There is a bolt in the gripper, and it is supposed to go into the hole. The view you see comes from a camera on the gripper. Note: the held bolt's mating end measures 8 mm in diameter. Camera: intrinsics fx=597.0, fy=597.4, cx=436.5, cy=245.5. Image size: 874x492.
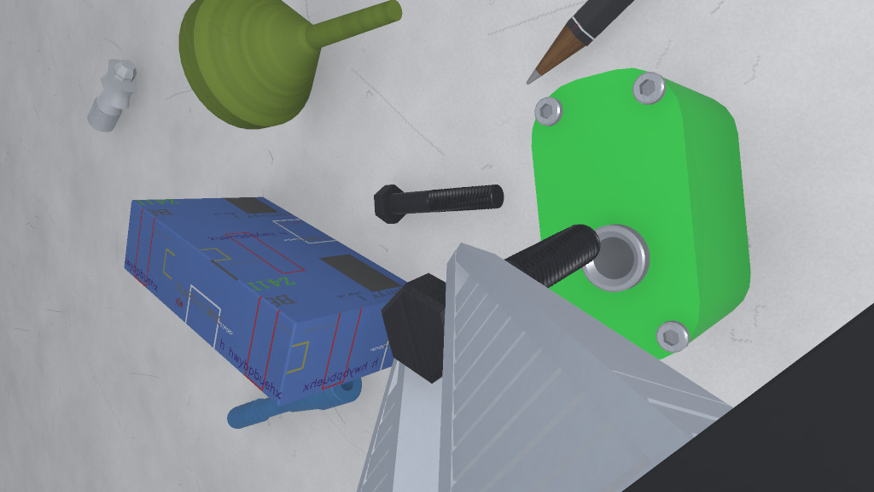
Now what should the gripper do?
Swing the bolt's tail end 9.2° toward the top of the picture and 4.2° nearer to the camera, pivoting on its tip. Shift the bolt 4.3 mm toward the bottom of the picture and 0.9 mm nearer to the camera. Then slide it straight in.
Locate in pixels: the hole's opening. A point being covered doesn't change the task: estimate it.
(610, 258)
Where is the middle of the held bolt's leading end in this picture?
(582, 243)
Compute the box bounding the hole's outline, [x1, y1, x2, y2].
[590, 237, 631, 280]
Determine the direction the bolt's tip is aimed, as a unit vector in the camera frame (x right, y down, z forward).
[0.63, -0.25, 0.74]
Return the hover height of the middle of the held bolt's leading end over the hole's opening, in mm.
9.2 mm
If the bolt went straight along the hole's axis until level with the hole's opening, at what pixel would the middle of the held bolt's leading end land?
(601, 239)
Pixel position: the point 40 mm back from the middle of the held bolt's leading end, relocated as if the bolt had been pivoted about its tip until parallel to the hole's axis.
(463, 265)
